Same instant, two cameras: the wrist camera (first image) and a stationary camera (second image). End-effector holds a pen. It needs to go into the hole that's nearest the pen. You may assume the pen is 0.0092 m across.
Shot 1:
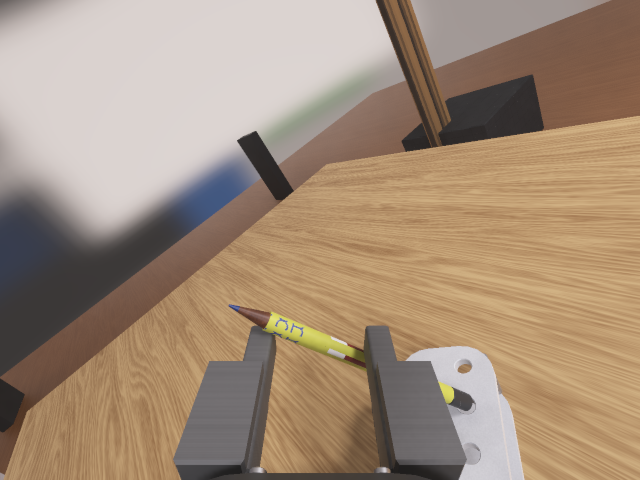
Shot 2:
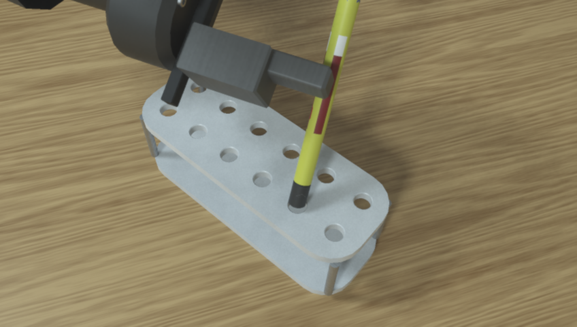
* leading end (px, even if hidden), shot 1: (467, 402)
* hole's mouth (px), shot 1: (465, 405)
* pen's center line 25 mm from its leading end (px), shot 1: (431, 388)
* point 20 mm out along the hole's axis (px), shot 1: (454, 384)
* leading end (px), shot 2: (296, 204)
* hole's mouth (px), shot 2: (297, 204)
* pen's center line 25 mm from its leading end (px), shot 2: (307, 162)
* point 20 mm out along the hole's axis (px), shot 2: (299, 184)
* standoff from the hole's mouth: 2.0 mm
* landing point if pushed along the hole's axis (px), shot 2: (296, 206)
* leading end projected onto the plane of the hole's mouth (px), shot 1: (468, 404)
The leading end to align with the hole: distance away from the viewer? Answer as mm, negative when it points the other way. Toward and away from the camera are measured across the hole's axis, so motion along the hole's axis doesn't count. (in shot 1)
0.3
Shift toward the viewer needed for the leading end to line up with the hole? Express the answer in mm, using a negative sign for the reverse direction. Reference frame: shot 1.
-0.3
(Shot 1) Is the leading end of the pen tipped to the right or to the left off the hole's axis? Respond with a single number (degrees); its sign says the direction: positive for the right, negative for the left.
31.0
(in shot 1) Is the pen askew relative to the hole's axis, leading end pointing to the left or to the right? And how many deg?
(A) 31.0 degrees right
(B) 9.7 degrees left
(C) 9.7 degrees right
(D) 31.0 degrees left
A
